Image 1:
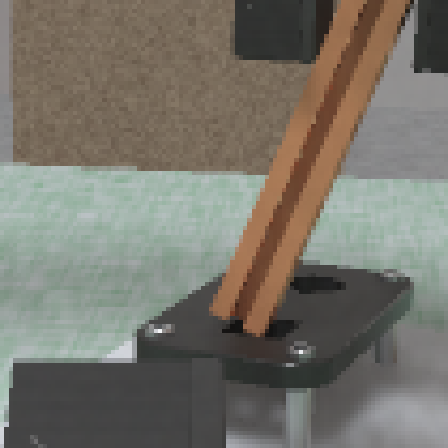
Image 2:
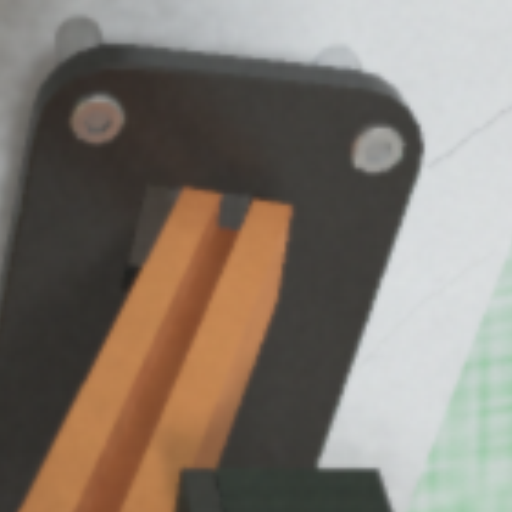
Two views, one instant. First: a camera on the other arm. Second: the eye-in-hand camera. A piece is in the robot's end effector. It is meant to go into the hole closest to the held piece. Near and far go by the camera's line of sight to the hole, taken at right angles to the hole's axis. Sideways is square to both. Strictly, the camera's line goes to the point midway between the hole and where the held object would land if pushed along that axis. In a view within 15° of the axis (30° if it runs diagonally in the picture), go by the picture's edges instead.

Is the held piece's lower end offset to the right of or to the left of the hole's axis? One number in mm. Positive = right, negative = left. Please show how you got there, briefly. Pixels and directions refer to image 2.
Tip at [230, 244], hole at [192, 244]
Gap along the axis ≈ 2.2 mm
Pushed straight in, it lands at [227, 232]
Its miss has a component of 36.1 px right
Scale that way ≈ 10.14 px/mm
Offset = 36.1 / 10.14 = 3.6 mm
So: 3.6

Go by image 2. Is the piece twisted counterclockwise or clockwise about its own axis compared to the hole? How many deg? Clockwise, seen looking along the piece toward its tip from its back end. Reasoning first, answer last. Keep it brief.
Across its tip, its midline runs from [178, 235] to [284, 253]
Matched to the hole, that would run from [179, 229] to [282, 259]
So it's rolled about 7° counterclockwise
So: Counterclockwise, 7 degrees

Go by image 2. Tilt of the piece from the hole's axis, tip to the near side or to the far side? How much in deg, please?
Far side, 10 degrees

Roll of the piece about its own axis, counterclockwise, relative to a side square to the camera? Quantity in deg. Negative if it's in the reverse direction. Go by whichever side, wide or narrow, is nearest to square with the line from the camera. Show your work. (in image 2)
Across its tip, its midline runs from [178, 235] to [284, 253]
Square to the camera, that would run from [181, 224] to [280, 264]
So it's rolled about 14° counterclockwise
So: 14

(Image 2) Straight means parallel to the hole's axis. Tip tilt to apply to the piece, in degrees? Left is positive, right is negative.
+19°

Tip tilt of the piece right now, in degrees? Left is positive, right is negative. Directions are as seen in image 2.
-19°
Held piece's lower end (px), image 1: [242, 315]
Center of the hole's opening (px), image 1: [260, 326]
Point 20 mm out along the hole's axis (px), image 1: [264, 222]
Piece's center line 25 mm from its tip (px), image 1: [292, 198]
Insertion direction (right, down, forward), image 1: [-0.02, 0.96, 0.28]
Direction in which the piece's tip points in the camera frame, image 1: [-0.35, 0.85, 0.39]
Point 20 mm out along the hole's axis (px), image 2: [226, 357]
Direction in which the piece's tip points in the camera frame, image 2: [0.35, -0.52, 0.78]
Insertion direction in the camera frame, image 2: [-0.01, -0.59, 0.81]
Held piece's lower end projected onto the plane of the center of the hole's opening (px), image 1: [241, 326]
